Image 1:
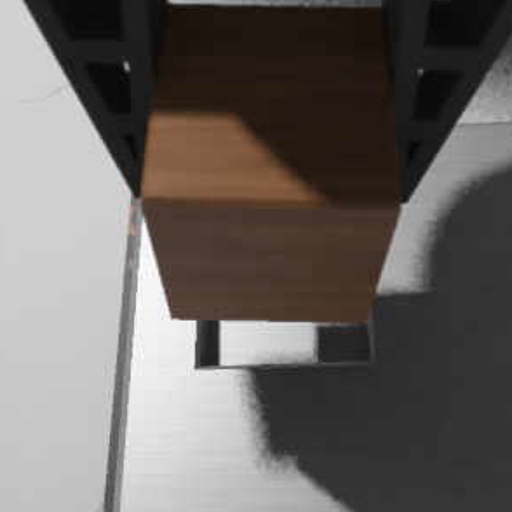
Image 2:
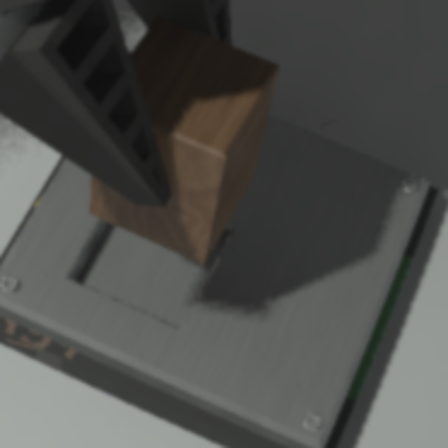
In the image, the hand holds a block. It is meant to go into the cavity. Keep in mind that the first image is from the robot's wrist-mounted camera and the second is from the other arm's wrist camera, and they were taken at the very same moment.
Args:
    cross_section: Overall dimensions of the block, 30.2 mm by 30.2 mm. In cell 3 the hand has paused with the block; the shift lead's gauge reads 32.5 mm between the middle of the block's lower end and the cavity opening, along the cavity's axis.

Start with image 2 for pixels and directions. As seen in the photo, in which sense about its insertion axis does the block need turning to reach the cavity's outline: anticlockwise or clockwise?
anticlockwise
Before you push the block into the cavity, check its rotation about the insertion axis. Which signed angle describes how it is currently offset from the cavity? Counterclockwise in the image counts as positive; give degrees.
-2°
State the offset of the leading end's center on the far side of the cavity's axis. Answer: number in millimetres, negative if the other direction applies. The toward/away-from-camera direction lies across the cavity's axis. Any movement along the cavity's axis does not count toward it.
-1.0
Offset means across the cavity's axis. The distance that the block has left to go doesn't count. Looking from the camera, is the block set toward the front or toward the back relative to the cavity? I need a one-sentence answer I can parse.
It is set toward the front.
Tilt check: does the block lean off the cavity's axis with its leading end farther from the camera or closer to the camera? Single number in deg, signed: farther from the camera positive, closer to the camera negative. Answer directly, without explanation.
-6
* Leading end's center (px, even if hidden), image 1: (270, 233)
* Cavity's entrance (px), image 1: (283, 279)
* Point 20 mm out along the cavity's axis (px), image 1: (275, 241)
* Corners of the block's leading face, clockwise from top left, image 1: (189, 156), (353, 159), (360, 320), (176, 316)
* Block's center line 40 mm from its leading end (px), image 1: (272, 102)
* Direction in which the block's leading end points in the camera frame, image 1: [-0.01, 0.55, 0.84]
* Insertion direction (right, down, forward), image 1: [0.08, 0.53, 0.85]
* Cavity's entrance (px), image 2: (151, 252)
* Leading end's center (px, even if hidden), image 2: (173, 195)
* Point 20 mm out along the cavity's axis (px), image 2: (155, 215)
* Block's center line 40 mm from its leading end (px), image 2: (189, 86)
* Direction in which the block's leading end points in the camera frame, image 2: [-0.03, 0.59, 0.81]
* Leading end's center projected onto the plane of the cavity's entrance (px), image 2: (164, 257)
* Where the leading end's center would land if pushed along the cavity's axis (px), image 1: (284, 297)
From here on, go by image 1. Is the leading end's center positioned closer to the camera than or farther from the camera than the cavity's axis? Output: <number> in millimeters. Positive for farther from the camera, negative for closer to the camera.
-3.8
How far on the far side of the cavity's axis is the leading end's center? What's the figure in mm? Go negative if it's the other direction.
-3.8
